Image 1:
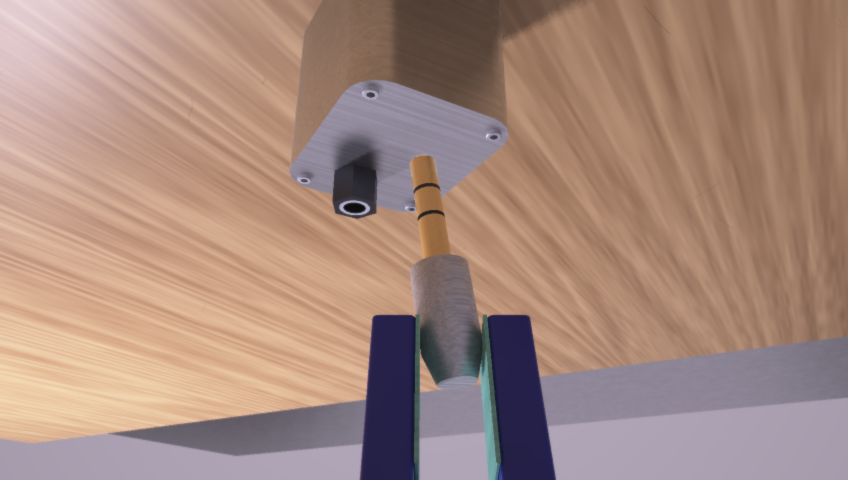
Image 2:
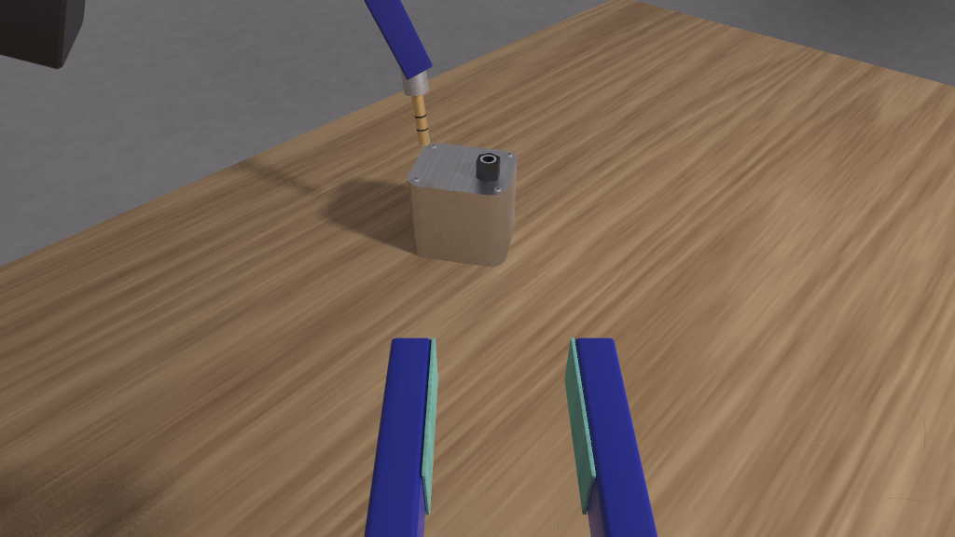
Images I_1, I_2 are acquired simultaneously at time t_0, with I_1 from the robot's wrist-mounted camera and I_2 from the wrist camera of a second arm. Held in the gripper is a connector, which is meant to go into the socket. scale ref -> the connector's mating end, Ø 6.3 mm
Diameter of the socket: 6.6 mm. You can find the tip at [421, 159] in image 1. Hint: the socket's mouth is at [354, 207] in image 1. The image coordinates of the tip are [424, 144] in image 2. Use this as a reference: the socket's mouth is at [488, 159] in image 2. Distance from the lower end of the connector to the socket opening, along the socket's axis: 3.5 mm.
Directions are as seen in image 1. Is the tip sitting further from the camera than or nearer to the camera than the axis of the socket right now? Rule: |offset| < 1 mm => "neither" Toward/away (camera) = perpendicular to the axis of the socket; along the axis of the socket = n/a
Nearer
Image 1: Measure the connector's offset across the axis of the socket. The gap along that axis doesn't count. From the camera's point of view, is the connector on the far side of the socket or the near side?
The near side
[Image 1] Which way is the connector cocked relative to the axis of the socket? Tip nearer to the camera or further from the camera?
Further
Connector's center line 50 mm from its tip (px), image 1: [452, 353]
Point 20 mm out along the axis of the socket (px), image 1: [351, 271]
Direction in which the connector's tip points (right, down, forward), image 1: [-0.13, -0.87, 0.48]
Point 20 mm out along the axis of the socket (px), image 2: [488, 126]
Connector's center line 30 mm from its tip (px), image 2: [416, 91]
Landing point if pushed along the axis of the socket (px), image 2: [425, 150]
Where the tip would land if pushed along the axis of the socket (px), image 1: [421, 148]
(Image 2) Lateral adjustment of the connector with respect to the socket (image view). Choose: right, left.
Right
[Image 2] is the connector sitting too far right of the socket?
no
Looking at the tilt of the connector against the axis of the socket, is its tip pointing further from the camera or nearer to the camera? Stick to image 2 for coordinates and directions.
Nearer
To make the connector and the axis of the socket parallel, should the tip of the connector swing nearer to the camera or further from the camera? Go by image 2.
Further
